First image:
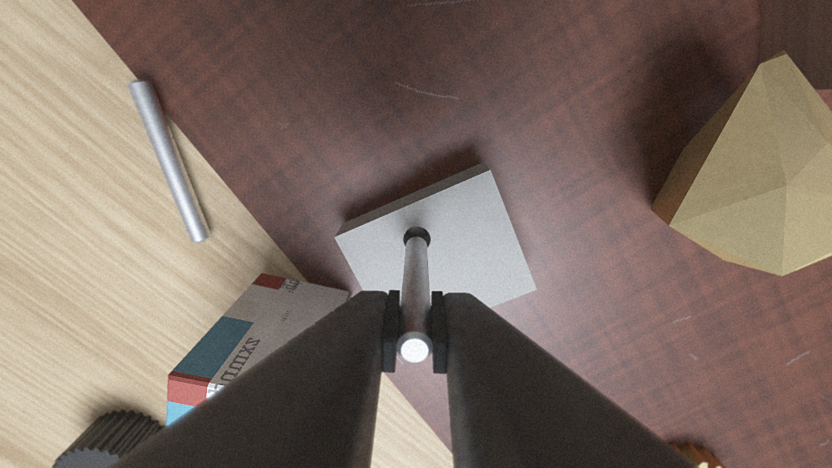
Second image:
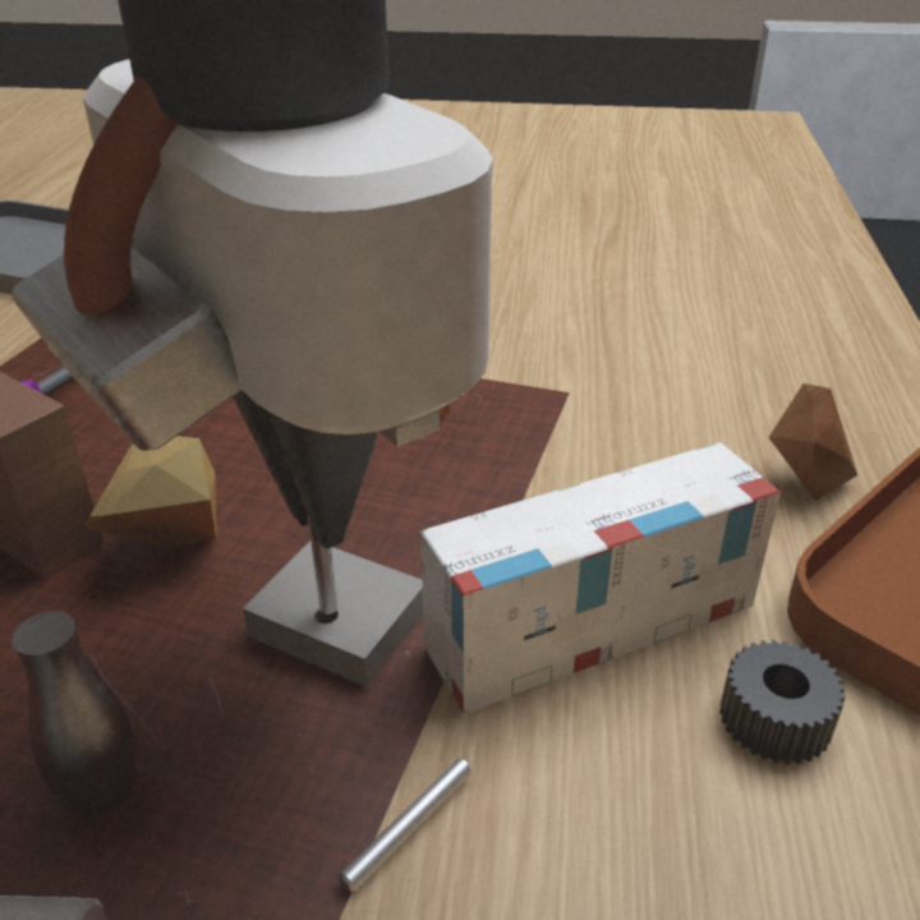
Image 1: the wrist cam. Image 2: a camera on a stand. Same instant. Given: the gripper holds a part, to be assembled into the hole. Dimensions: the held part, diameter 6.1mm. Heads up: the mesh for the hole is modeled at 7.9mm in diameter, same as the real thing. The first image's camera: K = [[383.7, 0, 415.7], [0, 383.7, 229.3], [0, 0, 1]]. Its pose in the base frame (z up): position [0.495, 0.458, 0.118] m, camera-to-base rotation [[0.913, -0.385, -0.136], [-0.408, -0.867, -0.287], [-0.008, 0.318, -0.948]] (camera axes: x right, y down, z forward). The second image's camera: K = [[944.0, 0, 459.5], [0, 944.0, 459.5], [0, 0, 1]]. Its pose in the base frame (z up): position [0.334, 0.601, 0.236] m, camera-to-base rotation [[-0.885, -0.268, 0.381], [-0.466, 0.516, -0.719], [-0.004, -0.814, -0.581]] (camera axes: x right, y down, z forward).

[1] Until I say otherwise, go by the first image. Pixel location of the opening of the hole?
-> (416, 239)
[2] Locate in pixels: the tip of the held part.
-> (416, 245)
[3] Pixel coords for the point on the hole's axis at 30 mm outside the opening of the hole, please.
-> (416, 287)
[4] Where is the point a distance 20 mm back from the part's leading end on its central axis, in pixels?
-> (415, 275)
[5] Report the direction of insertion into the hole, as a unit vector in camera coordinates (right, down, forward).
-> [0.01, -0.32, 0.95]
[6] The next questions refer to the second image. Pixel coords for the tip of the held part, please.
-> (328, 609)
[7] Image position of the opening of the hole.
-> (326, 615)
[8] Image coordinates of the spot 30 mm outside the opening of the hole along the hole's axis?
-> (318, 546)
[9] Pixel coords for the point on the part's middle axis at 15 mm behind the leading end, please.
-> (324, 575)
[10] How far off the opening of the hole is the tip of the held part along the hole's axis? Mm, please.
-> 2.1 mm
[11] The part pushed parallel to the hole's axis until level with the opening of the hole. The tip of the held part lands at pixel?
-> (329, 613)
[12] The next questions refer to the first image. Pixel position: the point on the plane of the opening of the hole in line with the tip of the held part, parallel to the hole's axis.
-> (416, 243)
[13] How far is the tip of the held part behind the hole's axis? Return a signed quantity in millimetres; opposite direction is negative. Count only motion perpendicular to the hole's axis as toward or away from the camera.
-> +1.1
